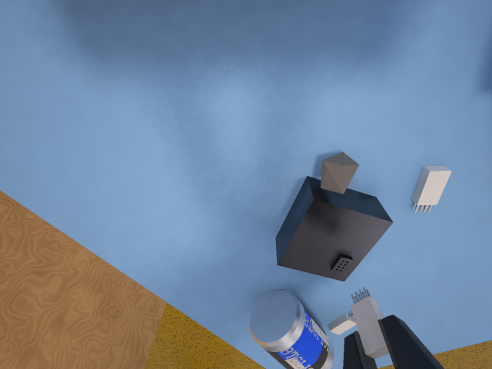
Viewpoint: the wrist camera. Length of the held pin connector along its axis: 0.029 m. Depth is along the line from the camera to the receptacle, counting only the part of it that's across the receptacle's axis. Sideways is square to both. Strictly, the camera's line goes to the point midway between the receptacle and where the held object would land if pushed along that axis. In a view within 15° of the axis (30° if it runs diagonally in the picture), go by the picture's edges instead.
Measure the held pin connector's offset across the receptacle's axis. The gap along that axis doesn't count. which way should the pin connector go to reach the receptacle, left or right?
left
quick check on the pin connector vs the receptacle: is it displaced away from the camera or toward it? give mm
toward the camera, 2 mm
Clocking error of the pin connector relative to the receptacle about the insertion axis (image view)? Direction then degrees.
CW 20 deg
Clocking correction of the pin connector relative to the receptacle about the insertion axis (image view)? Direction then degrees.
CCW 20 deg
